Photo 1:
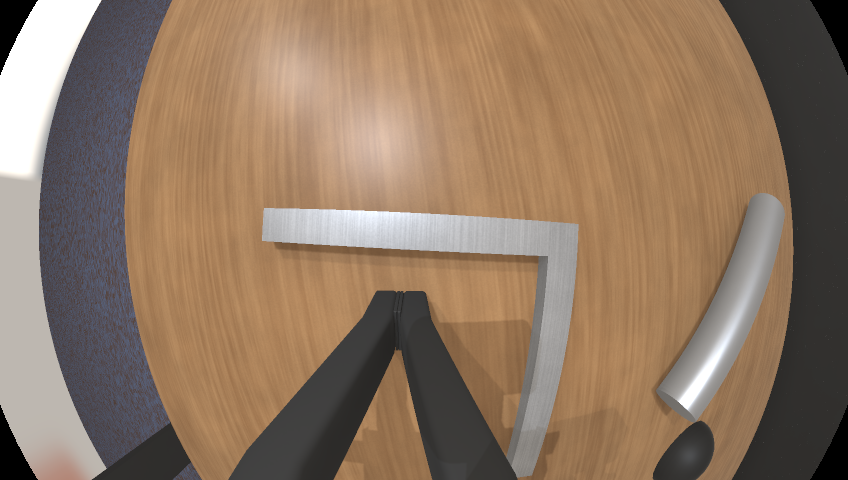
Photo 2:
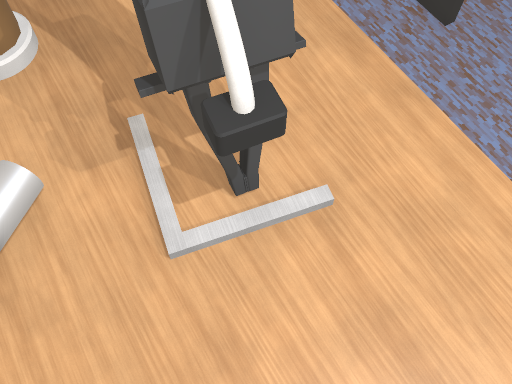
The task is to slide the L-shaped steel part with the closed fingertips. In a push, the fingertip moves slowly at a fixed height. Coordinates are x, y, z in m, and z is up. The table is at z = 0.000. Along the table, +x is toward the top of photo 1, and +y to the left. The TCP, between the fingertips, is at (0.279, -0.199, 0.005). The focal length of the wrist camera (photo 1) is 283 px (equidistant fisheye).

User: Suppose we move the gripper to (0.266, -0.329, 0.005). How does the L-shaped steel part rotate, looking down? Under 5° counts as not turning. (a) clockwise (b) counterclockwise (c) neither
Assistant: c

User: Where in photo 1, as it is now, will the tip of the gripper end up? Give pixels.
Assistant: (634, 319)

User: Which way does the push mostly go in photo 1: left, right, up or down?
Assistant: right

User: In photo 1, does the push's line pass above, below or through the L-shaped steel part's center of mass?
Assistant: Through it

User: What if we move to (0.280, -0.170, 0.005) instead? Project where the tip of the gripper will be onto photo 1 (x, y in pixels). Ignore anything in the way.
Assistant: (338, 306)

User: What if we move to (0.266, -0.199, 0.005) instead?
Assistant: (401, 337)

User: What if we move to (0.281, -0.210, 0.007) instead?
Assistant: (425, 308)

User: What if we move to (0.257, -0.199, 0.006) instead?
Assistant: (401, 356)

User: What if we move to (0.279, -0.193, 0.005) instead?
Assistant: (387, 309)
